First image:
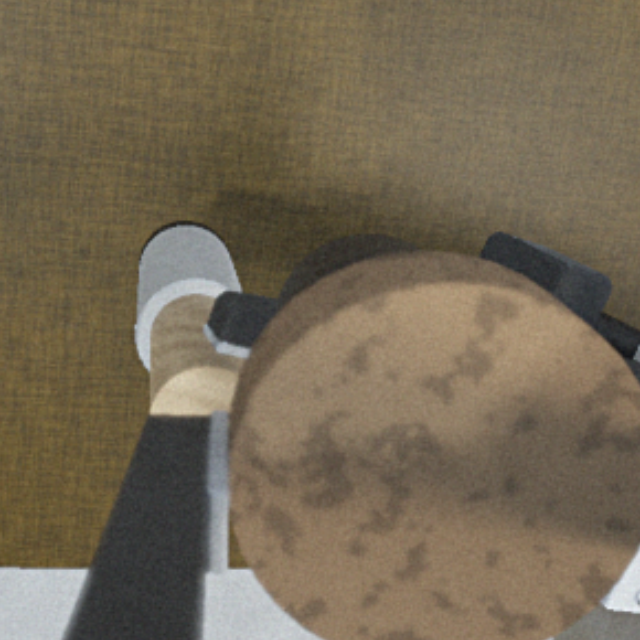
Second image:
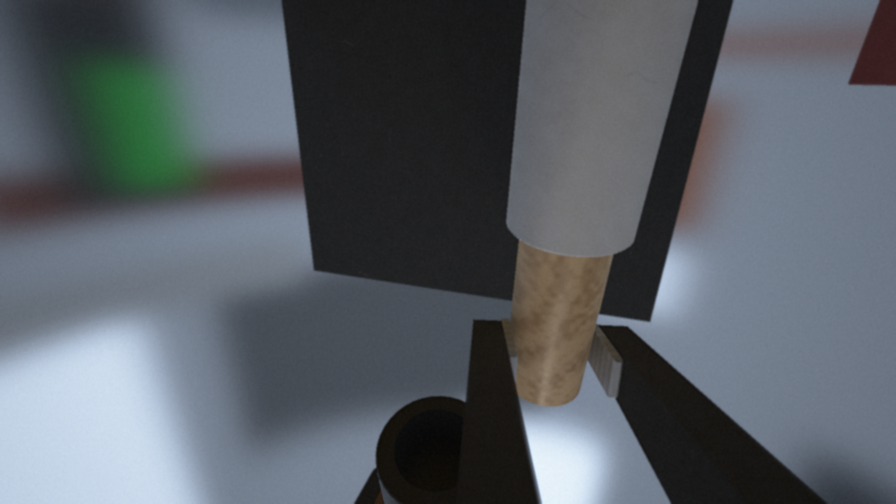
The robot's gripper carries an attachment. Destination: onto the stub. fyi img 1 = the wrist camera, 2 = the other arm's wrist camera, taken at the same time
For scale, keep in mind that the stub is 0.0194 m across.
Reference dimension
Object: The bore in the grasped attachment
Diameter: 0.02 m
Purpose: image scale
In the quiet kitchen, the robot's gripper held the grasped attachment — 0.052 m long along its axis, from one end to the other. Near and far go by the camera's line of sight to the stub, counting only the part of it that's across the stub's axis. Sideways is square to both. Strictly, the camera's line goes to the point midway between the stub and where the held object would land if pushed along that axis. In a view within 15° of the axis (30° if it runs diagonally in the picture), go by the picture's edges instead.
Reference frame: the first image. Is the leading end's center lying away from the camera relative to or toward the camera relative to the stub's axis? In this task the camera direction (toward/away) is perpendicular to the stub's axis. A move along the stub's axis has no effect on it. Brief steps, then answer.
The first image: leading end at [365, 322], stub at [207, 420]
The second image: leading end at [436, 447], stub at [542, 376]
Let g be the gap along the axis, d the offset away from the first image's camera, and s the offset to the right in the first image
s ≈ 29.7 mm
In the first image it looks -11.5 mm out along the axis: 0.42 g + 0.88 d - 0.21 s = -11.5
In the second image it looks 21.4 mm out along the axis: 0.71 g + 0.29 d + 0.64 s = 21.4
Solving: g = 7.2 mm, d = -9.4 mm
=> toward
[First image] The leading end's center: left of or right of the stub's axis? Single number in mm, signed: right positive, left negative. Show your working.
Leading end at [365, 322], stub at [207, 420]
Gap along the axis ≈ 7.1 mm
Pushed straight on, it lands at [355, 308]
Its miss has a component of 178.6 px right
Scale that way ≈ 6.01 px/mm
Offset = 178.6 / 6.01 = 29.7 mm
=> 29.7
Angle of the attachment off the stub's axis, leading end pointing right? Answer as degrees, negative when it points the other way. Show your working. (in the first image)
Leading end at [365, 322]
50 mm back along its center line: [436, 478]
If it were straight, that would be at [480, 478]
The difference has a component of 41.3 px left
At about 9.92 px/mm, that's 41.3 / 9.92 = 4.2 mm
Its tail end leans asin(4.2 / 50) = 5° that way, so its leading end points right
=> 5
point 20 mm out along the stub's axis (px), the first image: [215, 478]
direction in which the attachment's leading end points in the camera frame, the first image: [0.04, -0.26, 0.96]
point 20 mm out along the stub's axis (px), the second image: [533, 427]
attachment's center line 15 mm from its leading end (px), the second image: [438, 480]
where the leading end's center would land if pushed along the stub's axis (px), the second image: [436, 426]
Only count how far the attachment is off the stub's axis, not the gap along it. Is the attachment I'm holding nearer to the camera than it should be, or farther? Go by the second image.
It's nearer than it should be.
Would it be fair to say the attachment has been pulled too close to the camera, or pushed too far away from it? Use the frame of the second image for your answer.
pulled
